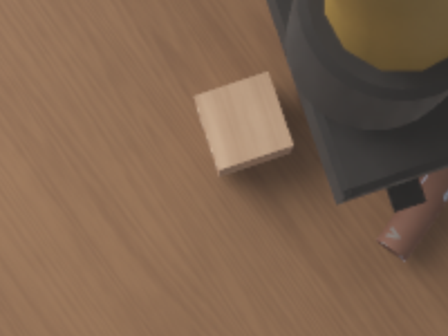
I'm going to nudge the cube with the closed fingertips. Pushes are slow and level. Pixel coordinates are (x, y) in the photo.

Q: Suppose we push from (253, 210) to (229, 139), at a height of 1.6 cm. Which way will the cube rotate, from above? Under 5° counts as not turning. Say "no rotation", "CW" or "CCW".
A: CW
